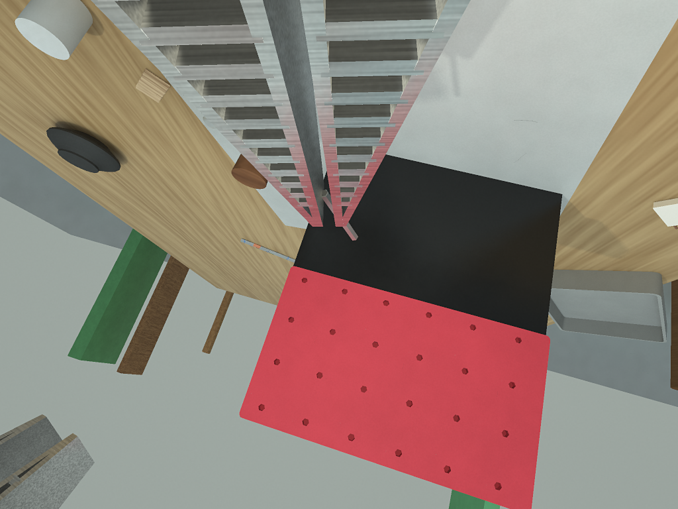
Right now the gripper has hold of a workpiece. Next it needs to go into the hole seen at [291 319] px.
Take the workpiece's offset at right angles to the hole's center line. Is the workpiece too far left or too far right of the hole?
right
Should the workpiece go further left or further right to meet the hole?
left
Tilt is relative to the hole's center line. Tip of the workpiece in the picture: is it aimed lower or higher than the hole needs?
lower
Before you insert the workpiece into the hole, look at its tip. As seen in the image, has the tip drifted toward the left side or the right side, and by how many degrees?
The right side, 18 degrees
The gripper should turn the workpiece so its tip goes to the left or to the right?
So the tip goes to the left.
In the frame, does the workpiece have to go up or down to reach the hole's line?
It has to go down in the frame.
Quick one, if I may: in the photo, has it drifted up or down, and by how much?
Up, 18.8 mm
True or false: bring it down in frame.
True
